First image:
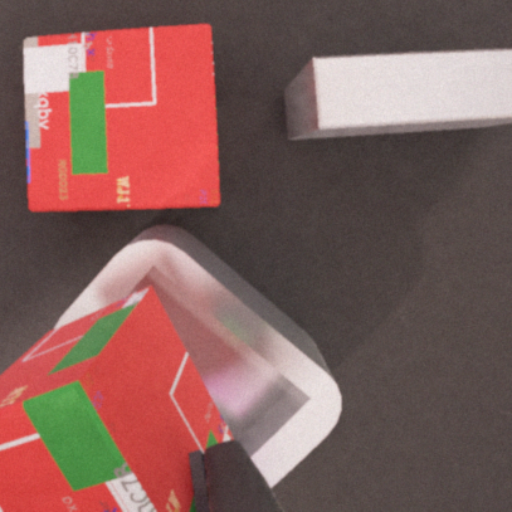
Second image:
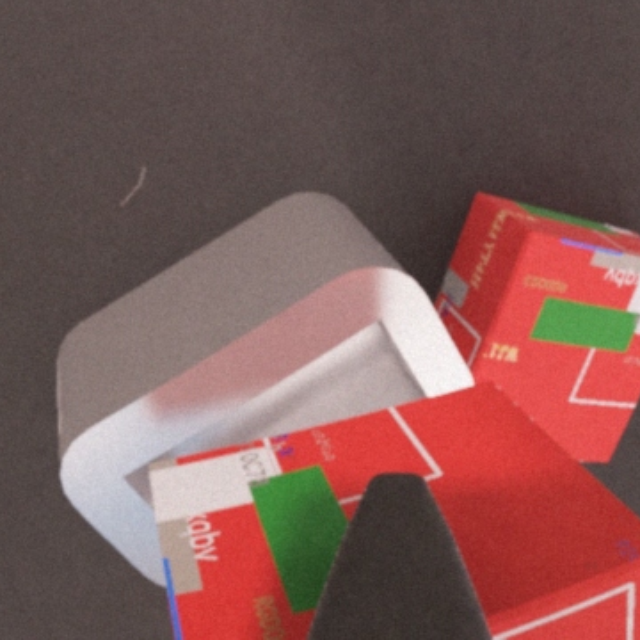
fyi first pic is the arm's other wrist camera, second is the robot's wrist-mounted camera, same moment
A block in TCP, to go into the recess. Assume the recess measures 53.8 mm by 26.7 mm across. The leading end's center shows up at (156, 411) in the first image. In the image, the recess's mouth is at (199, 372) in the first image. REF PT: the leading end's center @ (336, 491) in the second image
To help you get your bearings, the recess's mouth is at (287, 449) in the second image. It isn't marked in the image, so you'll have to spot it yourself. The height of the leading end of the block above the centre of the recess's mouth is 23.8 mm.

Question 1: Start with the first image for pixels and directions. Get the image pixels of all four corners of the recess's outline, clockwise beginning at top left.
(153, 265), (311, 398), (240, 467), (85, 340)
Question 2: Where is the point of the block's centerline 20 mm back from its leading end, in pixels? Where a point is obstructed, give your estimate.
(135, 457)
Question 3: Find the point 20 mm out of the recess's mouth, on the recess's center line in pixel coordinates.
(195, 401)
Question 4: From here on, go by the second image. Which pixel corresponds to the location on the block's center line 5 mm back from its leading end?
(345, 508)
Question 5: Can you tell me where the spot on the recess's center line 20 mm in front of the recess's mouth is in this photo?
(318, 518)
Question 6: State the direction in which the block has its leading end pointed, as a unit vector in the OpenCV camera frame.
[-0.31, -0.14, 0.94]
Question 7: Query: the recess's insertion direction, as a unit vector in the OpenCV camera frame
[-0.35, -0.24, 0.91]
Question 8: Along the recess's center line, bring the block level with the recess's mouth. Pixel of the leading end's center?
(296, 410)
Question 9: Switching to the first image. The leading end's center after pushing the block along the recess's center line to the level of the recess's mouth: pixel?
(166, 375)
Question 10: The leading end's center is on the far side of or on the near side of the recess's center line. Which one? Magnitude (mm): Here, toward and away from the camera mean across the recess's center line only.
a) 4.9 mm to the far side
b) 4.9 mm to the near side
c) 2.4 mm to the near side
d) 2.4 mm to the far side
d
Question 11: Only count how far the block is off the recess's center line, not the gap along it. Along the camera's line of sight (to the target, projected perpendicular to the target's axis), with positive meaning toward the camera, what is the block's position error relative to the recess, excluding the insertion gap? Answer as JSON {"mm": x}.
{"mm": -2.4}
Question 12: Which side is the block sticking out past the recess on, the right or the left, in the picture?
left
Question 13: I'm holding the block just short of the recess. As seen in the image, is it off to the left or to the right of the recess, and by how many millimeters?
To the left, 8.1 mm
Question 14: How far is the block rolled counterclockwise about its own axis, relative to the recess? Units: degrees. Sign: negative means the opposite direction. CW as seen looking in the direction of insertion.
-22
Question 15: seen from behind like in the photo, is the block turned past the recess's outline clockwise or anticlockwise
clockwise
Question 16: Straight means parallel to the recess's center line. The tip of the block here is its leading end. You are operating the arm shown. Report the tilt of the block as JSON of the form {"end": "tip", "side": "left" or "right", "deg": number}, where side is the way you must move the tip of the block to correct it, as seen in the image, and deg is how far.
{"end": "tip", "side": "left", "deg": 4}
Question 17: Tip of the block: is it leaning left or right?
Right.
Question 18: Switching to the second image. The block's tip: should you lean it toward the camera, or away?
toward
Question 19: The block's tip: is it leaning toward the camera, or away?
away
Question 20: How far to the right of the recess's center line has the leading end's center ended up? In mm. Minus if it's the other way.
4.4
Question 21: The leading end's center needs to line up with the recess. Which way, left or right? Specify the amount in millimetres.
4.4 mm left
